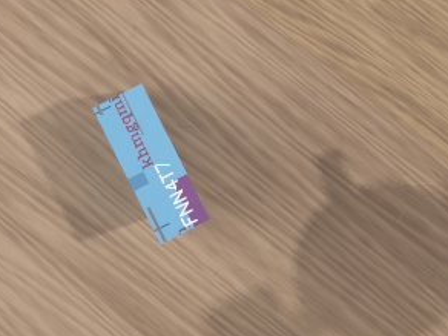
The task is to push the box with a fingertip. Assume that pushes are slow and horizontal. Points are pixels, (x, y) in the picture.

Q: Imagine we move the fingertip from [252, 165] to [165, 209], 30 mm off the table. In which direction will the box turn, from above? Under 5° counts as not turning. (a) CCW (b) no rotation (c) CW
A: c
